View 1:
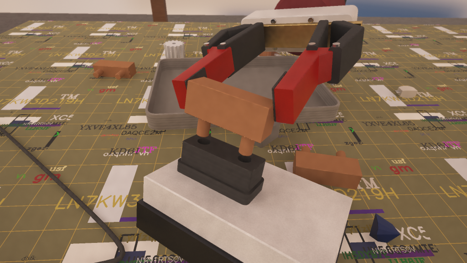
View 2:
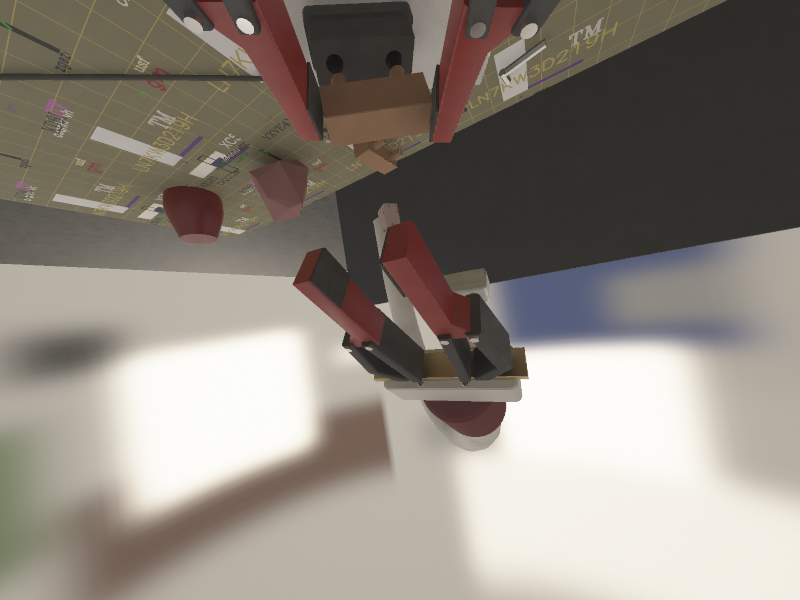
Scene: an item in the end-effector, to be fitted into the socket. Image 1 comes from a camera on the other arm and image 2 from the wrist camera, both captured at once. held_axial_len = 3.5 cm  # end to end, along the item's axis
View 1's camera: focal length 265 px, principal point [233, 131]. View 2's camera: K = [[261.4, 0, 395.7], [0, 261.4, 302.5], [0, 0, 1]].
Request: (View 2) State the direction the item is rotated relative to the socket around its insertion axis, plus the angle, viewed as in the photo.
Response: counterclockwise, 2°
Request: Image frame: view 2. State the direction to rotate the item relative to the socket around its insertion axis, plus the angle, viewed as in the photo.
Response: clockwise, 2°
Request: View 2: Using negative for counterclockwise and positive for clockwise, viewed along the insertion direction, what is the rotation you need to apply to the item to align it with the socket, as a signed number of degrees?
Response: +2°
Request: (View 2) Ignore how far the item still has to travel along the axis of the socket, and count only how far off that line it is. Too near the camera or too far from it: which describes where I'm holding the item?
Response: Too far from it.
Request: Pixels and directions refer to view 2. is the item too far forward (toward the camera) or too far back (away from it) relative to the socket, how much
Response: too far back, 3.3 mm
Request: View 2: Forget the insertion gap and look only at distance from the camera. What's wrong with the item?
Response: Too far from the camera.
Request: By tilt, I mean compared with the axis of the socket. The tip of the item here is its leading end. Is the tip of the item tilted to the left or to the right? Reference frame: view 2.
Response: The tip is tilted to the left.
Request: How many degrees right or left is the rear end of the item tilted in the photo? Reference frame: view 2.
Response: 2° right.
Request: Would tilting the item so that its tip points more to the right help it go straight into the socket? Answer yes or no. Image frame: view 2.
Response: yes
